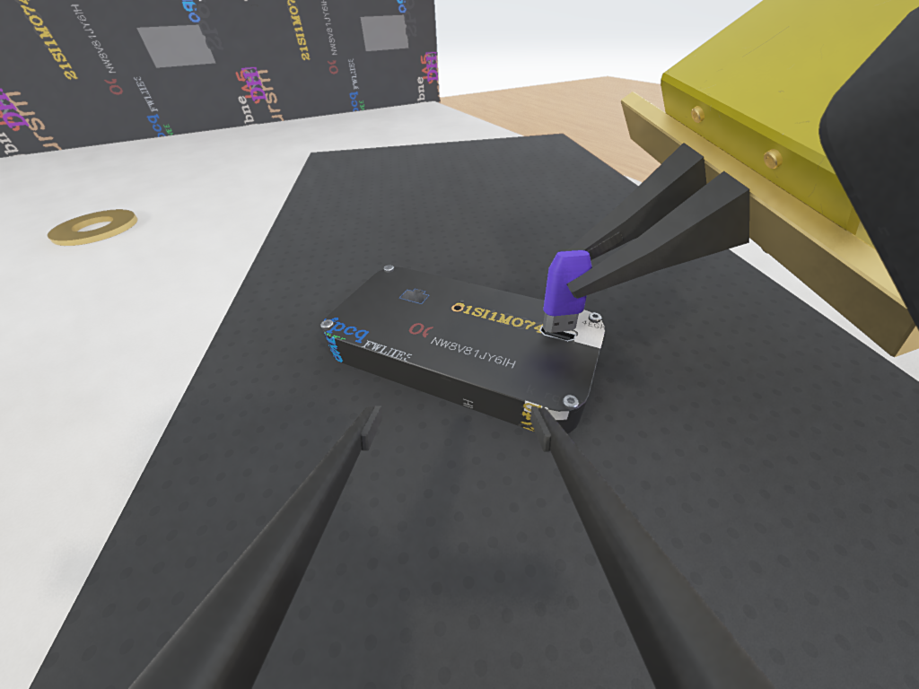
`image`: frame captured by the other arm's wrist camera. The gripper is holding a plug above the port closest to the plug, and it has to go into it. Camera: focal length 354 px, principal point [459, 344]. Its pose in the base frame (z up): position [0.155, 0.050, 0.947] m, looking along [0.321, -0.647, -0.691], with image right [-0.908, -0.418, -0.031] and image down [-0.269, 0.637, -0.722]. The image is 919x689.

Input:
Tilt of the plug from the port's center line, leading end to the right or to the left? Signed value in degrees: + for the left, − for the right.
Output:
-2.2

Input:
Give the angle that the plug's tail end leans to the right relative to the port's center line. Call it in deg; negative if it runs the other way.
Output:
-2.2

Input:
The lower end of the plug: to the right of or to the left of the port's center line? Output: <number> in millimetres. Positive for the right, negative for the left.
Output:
1

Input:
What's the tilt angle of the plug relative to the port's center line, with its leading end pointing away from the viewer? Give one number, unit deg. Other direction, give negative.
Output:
-8.6

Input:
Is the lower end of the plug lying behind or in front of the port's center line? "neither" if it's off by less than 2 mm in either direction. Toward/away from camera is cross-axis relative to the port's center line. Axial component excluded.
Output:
neither

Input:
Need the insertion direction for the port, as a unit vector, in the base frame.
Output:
[0.00, 0.00, -1.00]

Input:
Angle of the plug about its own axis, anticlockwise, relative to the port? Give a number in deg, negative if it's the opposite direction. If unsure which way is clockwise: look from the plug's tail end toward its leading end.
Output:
34.0

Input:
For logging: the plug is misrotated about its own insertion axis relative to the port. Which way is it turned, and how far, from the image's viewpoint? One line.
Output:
counterclockwise 34.0 degrees

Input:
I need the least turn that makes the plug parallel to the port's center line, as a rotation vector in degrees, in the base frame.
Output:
[-8, -3, 0]

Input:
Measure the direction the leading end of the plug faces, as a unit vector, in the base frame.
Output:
[-0.05, 0.15, -0.99]

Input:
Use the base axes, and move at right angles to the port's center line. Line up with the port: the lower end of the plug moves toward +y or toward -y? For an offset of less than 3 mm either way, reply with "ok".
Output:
ok

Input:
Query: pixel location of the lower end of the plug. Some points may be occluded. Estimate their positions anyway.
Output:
[560, 329]

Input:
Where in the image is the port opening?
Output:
[557, 333]

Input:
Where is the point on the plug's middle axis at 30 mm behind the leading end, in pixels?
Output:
[571, 262]

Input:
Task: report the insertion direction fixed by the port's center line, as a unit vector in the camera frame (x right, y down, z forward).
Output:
[0.03, 0.72, 0.69]

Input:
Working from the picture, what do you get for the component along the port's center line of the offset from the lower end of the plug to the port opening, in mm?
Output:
3 mm

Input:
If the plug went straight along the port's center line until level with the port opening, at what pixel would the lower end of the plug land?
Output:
[558, 334]

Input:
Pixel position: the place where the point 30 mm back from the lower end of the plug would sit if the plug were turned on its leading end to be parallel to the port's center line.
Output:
[573, 268]
